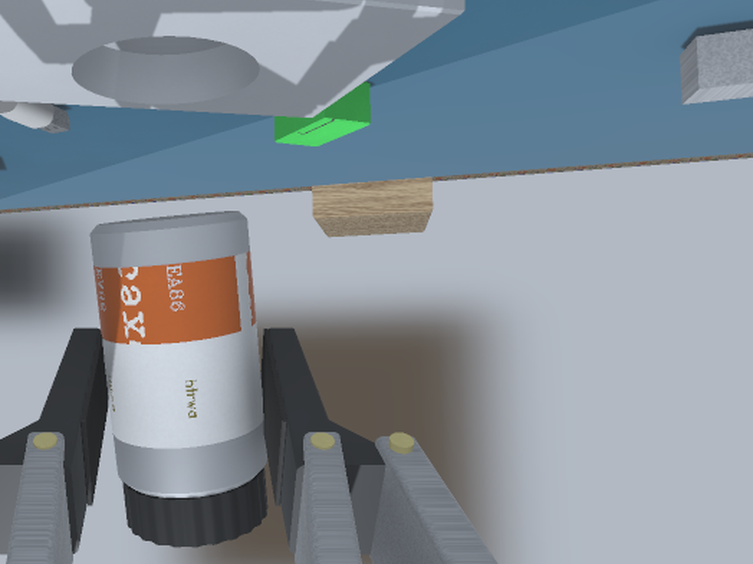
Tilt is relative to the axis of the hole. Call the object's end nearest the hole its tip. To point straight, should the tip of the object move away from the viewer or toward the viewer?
away
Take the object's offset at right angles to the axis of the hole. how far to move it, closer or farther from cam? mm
farther, 2.1 mm
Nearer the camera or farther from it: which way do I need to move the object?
Farther from it.
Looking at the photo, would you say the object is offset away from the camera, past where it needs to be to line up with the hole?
No
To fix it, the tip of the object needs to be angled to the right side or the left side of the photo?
It needs to be angled to the right side.
